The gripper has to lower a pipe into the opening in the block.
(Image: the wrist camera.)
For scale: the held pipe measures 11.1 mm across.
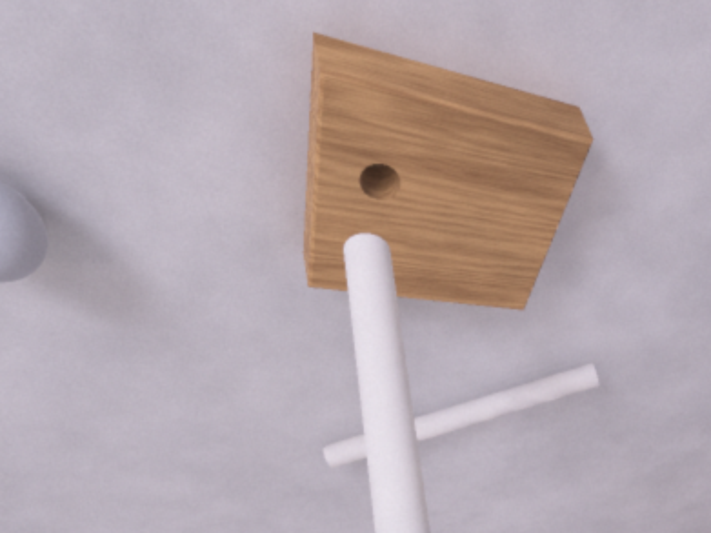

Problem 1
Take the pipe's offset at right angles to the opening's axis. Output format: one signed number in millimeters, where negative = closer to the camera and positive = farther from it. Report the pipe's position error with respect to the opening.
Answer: -7.8

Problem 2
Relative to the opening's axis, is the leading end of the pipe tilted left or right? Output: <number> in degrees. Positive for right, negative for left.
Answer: 3

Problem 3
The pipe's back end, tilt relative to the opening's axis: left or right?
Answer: Left

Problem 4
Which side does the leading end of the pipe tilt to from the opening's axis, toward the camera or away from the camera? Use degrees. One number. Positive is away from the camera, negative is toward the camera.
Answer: -4

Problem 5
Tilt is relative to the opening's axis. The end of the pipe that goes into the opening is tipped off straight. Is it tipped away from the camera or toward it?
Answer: toward
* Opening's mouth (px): (380,182)
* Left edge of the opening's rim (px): (359,183)
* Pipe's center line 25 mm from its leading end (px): (377,331)
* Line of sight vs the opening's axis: 36°
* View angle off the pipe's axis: 44°
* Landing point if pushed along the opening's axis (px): (348,158)
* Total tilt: 5°
